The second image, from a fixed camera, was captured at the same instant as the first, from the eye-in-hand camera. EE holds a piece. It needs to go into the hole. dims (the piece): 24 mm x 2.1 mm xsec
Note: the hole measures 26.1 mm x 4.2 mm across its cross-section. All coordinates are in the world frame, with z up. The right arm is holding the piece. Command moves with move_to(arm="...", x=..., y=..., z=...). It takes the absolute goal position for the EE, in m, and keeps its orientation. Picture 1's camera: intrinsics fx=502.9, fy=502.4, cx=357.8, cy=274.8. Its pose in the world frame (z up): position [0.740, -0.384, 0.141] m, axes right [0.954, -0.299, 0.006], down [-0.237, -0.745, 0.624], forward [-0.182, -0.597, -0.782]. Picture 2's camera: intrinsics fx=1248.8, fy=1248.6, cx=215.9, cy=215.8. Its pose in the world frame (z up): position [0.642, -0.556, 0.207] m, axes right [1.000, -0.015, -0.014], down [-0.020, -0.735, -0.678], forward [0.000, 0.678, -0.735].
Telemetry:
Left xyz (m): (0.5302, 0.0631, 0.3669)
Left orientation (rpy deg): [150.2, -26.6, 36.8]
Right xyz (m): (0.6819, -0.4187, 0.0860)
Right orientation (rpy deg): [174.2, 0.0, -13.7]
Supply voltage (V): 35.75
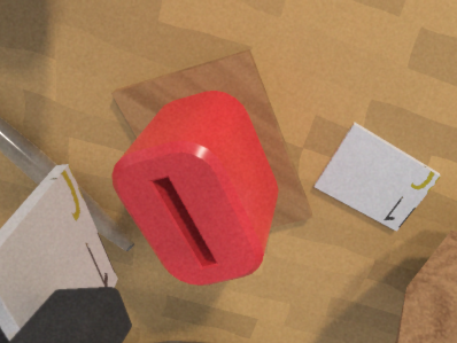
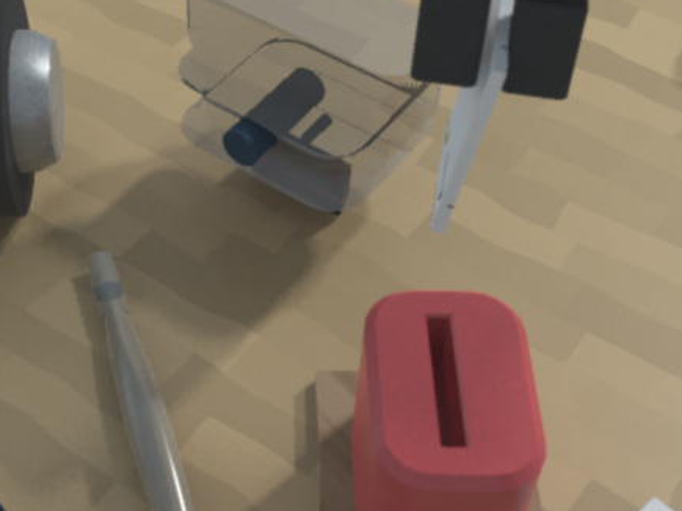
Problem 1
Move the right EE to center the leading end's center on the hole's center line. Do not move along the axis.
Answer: move_to(arm="right", x=0.6830, y=-0.4376, z=0.0860)
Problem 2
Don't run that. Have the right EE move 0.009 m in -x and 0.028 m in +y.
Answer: move_to(arm="right", x=0.6729, y=-0.3907, z=0.0860)
